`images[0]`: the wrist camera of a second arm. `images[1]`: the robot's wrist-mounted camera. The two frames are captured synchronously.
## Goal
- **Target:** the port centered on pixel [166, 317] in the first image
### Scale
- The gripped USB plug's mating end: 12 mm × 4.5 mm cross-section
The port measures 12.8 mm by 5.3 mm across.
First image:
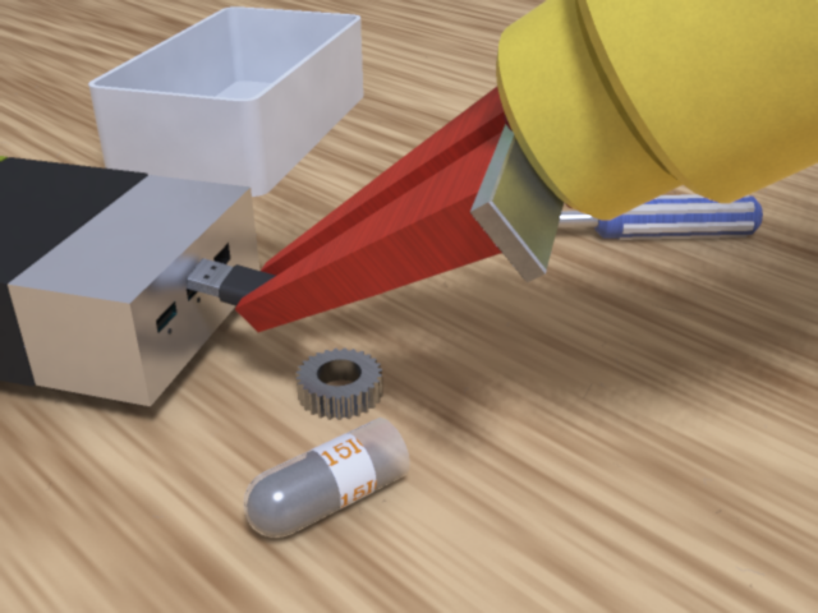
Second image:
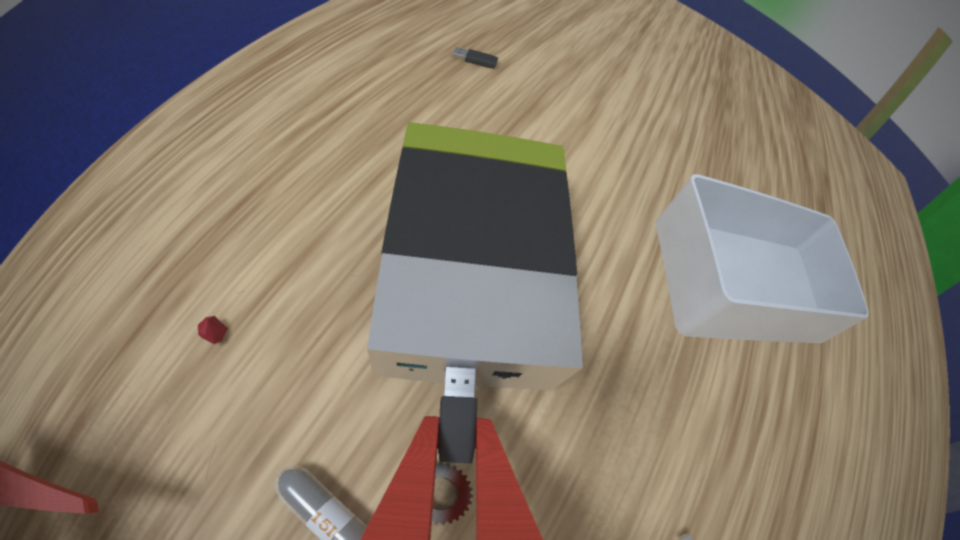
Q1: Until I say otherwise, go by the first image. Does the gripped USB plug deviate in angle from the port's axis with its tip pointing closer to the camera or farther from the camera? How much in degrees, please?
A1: Closer, 6°
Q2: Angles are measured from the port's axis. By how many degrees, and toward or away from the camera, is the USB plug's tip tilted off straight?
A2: 6 degrees, toward the camera.
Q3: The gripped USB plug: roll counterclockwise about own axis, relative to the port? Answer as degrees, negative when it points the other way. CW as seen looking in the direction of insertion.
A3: +7
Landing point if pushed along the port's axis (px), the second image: (460, 366)
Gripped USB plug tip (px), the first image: (194, 272)
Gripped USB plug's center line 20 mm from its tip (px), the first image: (250, 288)
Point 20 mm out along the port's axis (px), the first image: (223, 326)
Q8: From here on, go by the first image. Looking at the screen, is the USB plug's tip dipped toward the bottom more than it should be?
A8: No
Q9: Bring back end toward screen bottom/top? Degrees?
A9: Toward screen top, 7°
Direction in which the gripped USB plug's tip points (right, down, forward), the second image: [0.05, -0.94, 0.35]
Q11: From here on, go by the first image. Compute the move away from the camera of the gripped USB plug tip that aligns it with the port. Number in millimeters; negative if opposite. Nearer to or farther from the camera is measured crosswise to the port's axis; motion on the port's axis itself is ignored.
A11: -13.2
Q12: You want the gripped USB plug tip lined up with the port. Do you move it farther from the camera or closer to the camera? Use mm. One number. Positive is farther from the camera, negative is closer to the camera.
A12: -13.2
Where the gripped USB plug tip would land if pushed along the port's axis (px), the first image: (193, 272)
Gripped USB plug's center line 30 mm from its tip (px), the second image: (456, 441)
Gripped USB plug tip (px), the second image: (460, 367)
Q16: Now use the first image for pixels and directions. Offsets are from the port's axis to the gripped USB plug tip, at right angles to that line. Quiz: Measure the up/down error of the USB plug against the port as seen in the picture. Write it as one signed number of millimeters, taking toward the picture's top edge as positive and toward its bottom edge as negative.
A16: +15.7 mm
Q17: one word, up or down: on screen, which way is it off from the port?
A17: up
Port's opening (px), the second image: (411, 365)
